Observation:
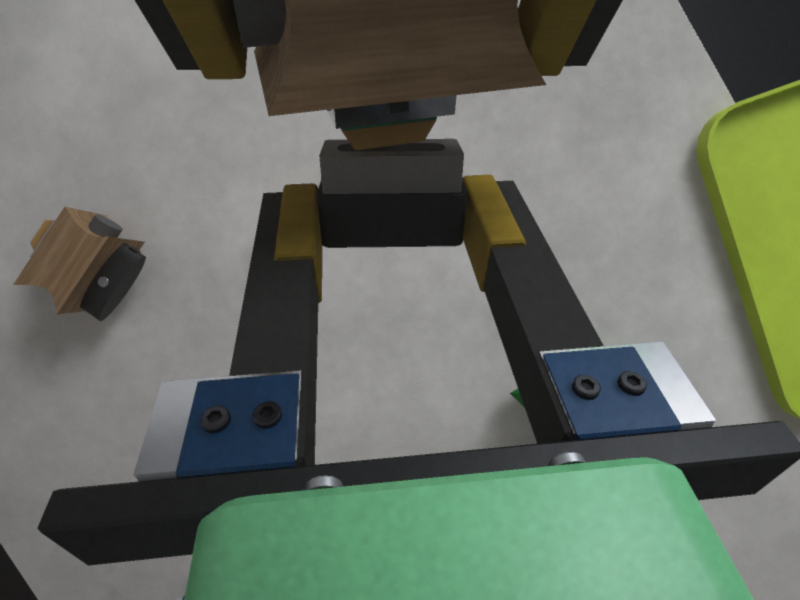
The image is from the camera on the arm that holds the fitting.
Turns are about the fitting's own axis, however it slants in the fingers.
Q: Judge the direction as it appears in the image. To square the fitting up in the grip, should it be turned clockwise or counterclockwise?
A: Clockwise
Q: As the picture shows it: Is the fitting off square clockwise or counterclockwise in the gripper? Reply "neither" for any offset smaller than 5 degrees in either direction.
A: Counterclockwise
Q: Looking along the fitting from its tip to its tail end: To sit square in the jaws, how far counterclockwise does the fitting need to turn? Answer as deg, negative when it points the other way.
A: 15
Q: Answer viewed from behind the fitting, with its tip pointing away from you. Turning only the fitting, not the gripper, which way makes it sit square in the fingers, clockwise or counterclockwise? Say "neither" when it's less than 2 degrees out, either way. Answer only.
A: Clockwise
